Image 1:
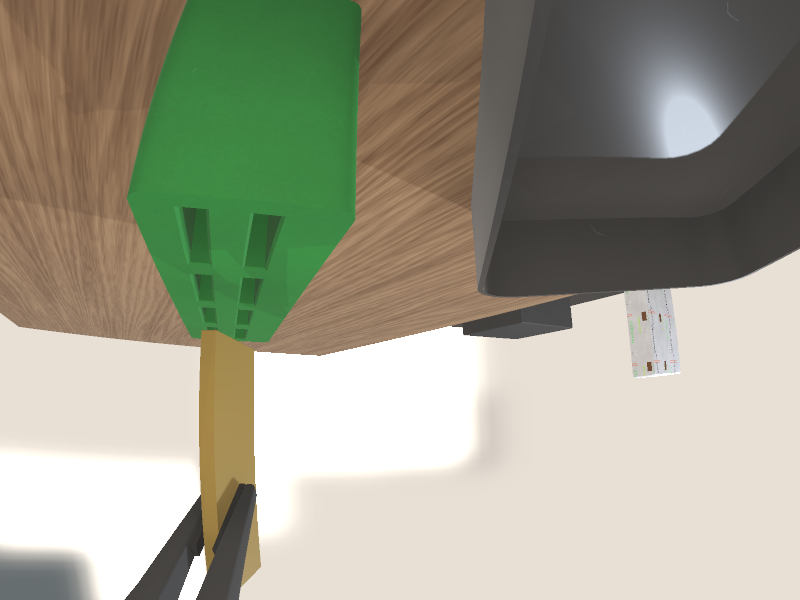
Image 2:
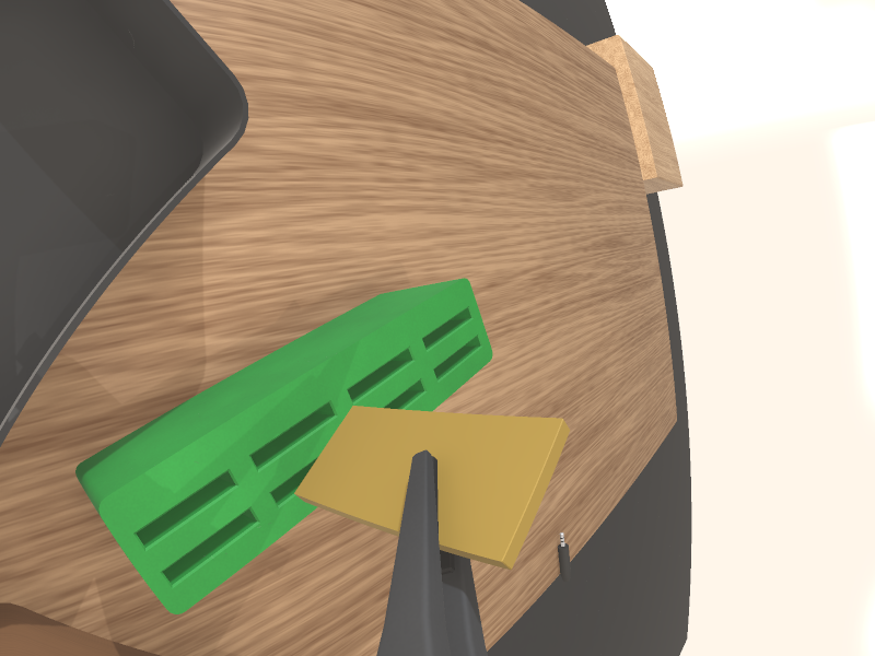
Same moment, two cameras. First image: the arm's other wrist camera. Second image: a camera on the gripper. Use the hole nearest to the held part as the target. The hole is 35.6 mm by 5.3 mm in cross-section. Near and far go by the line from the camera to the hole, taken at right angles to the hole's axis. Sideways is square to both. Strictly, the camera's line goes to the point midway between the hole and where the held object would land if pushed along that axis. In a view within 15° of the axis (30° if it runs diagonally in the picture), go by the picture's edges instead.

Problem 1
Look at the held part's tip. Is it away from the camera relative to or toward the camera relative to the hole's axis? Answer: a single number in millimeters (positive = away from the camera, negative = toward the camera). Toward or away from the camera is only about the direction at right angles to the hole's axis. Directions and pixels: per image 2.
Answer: 3.5
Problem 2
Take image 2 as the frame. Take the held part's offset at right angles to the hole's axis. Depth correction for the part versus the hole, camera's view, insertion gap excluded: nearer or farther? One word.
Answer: nearer
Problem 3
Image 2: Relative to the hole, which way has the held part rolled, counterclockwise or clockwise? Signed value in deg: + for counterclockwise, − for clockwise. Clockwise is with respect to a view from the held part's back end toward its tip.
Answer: 21
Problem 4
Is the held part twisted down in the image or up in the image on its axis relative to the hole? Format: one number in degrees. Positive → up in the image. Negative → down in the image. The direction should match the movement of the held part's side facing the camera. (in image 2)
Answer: -21
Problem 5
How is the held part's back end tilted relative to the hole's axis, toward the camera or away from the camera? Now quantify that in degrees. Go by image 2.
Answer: 1 deg toward
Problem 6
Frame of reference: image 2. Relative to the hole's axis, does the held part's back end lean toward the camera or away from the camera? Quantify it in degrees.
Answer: 1 deg toward
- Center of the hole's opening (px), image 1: (248, 293)
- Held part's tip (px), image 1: (230, 340)
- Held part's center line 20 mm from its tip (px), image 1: (229, 405)
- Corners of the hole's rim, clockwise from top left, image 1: (242, 278), (261, 279), (253, 305), (239, 304)
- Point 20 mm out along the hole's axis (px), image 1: (246, 356)
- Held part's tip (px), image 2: (328, 452)
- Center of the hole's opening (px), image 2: (295, 434)
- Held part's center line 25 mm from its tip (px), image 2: (379, 463)
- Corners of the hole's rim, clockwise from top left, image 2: (251, 456), (330, 402), (336, 415), (258, 470)
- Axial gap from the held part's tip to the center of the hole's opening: 15.2 mm
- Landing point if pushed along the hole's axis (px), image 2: (302, 447)
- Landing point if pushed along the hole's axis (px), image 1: (233, 292)
